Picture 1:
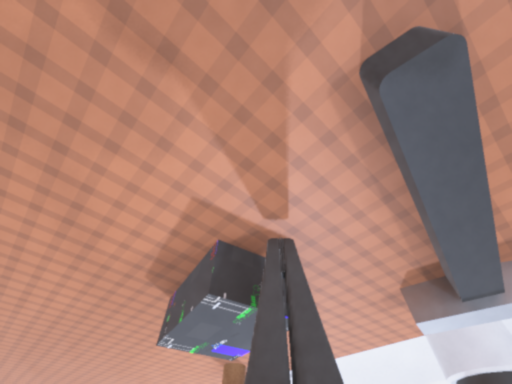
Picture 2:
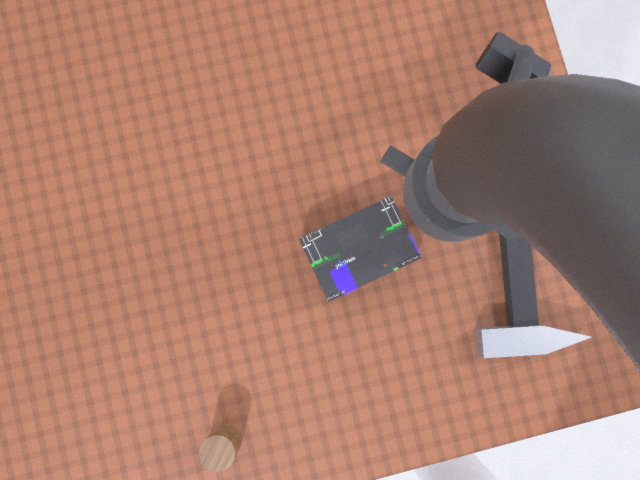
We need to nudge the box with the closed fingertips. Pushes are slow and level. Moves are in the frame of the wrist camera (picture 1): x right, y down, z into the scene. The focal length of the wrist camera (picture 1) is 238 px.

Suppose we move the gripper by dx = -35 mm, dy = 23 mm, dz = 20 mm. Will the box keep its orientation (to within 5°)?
No.
